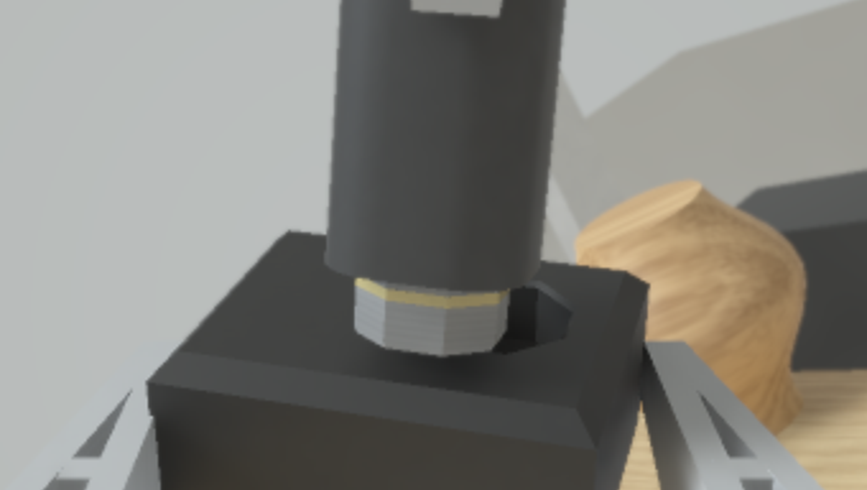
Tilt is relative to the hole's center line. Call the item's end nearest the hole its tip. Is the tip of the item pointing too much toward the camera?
Yes
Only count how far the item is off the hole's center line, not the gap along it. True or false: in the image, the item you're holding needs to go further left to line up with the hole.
False
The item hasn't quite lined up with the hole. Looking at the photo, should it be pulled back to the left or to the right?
It should be pulled back to the right.
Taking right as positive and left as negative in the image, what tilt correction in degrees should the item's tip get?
4°
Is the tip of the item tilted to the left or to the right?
The tip is tilted to the left.
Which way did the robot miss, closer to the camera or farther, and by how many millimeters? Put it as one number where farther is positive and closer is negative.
-7 mm
